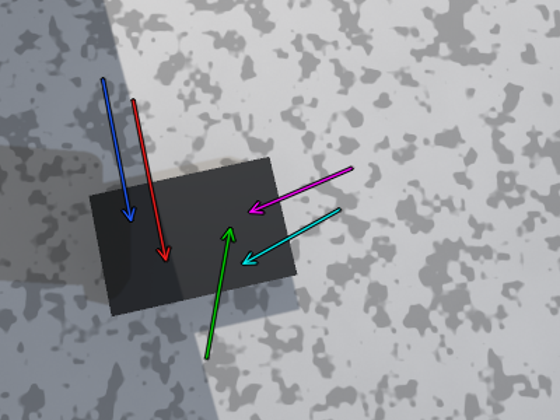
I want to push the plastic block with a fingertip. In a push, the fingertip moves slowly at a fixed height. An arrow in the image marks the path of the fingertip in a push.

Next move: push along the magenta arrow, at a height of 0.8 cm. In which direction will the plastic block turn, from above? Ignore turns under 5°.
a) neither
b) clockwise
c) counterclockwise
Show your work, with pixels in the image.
The push goes from (351, 168) to (250, 212).
In the image, it goes mostly left.
The center of mass is at (193, 235).
The push's line passes through the center of mass.
Pushing left, through the center of mass, slides it with almost no turn.
Answer: a
